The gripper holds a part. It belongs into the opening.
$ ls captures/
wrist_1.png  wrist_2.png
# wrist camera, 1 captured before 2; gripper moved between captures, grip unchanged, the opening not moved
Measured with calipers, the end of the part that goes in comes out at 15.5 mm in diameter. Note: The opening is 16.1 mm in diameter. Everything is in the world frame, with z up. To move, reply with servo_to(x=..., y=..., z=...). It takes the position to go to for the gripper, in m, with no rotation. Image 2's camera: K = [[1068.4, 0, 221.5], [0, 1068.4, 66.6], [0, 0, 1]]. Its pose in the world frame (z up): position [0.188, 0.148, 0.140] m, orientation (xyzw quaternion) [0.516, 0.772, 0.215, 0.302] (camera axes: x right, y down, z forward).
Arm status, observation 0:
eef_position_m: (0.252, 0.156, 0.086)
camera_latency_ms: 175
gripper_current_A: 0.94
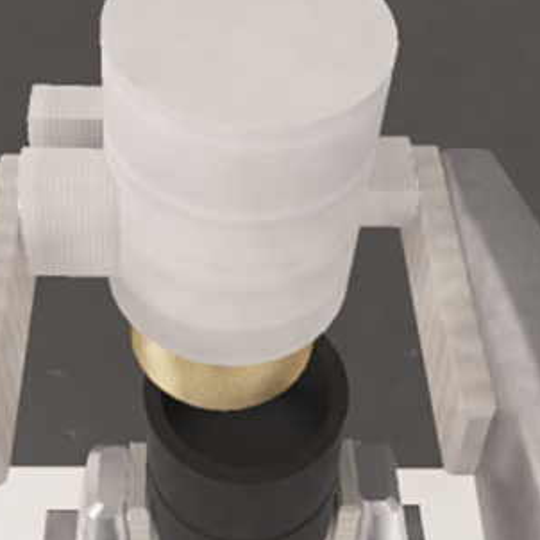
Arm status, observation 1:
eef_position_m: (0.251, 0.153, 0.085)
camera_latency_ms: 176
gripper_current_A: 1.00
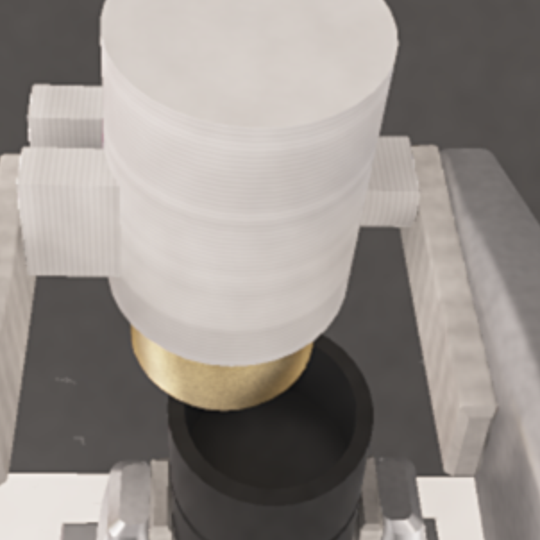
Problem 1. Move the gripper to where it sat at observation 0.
servo_to(x=0.252, y=0.156, z=0.086)

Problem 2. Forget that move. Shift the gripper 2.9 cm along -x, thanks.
servo_to(x=0.222, y=0.153, z=0.085)
